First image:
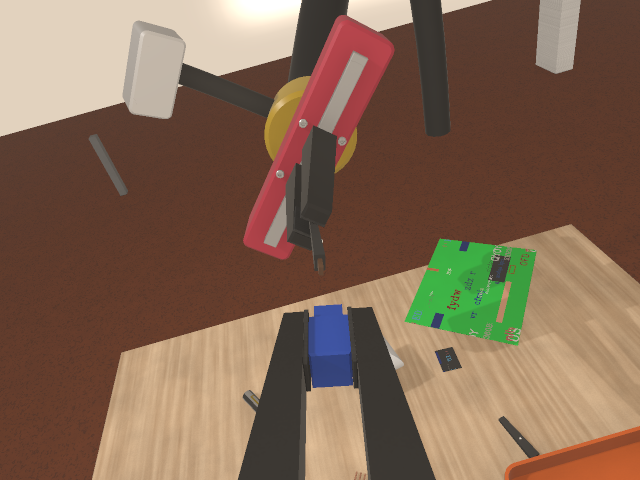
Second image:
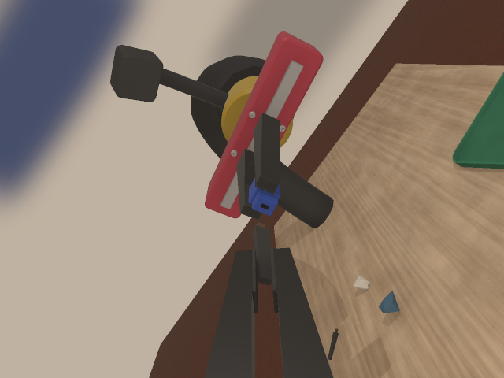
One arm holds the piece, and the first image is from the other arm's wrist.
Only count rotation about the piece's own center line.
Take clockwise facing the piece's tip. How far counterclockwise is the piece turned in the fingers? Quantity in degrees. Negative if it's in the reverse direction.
25.9
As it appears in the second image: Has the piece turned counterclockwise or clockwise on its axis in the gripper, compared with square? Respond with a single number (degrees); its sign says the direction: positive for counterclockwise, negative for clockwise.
-25.9
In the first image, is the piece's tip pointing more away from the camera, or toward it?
Toward
